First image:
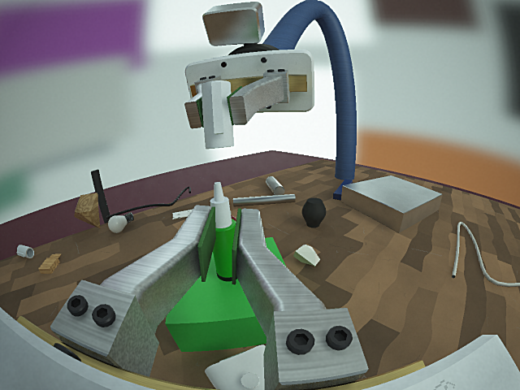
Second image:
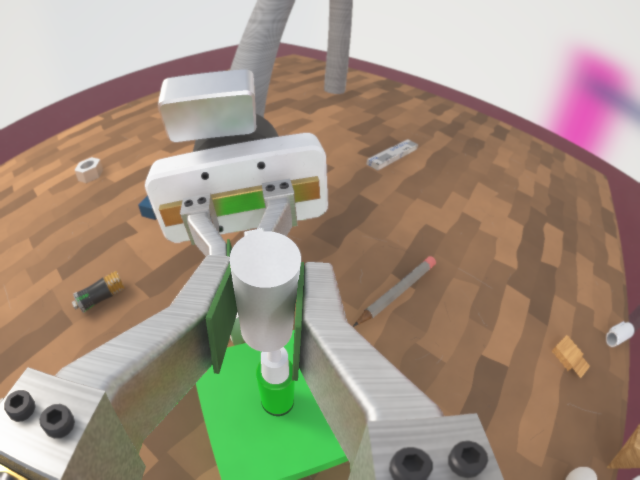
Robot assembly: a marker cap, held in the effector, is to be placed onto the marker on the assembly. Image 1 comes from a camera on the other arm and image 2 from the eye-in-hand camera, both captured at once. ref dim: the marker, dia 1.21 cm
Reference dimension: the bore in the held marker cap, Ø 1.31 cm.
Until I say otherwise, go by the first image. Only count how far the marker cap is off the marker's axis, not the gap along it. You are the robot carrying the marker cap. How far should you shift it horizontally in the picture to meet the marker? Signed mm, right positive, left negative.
-3.3 mm
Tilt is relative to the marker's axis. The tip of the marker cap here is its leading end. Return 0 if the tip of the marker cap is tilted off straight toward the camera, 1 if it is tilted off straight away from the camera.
0
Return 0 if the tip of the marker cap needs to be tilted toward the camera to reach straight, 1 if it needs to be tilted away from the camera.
1
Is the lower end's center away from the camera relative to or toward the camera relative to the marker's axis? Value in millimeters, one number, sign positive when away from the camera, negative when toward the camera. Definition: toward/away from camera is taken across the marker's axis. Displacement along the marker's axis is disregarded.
4.5
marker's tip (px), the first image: (217, 182)
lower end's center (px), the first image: (219, 147)
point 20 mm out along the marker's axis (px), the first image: (214, 148)
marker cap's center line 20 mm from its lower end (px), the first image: (217, 112)
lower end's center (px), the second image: (266, 328)
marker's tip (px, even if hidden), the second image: (273, 343)
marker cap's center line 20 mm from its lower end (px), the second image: (265, 296)
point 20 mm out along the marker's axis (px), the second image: (271, 314)
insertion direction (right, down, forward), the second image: [-0.08, 0.72, 0.68]
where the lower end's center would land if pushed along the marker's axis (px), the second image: (269, 356)
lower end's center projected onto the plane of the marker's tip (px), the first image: (222, 180)
